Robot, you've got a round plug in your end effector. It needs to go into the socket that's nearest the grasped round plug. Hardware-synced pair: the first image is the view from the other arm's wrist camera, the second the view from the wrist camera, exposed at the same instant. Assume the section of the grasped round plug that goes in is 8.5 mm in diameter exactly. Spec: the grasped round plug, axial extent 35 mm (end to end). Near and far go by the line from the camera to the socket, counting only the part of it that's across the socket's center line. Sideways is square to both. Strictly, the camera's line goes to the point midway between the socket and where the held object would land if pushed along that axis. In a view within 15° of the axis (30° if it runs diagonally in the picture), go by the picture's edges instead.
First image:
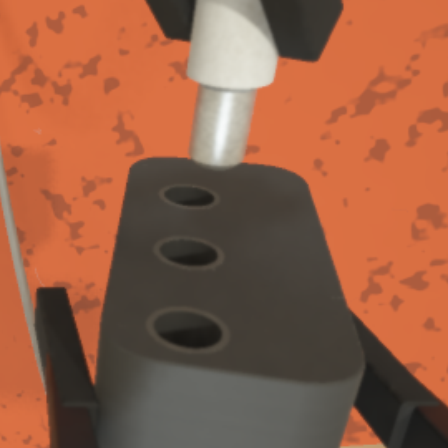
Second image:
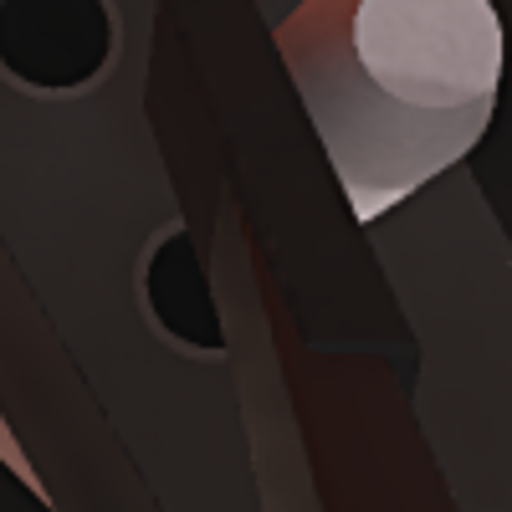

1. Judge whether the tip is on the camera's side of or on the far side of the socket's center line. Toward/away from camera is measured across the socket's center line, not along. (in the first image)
Far side
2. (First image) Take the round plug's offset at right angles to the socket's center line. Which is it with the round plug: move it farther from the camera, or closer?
Move it closer to the camera, 3.8 mm.
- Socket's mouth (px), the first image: (188, 252)
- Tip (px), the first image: (214, 162)
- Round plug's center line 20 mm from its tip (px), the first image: (236, 35)
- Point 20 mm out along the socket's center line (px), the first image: (206, 137)
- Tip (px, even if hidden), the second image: (255, 185)
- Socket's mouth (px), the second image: (209, 286)
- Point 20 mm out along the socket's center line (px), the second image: (279, 227)
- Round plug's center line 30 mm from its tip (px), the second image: (396, 65)
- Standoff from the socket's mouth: 14.7 mm
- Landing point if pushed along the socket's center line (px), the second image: (205, 231)
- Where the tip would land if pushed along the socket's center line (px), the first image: (201, 243)
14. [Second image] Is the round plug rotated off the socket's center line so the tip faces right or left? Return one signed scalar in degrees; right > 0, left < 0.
-1
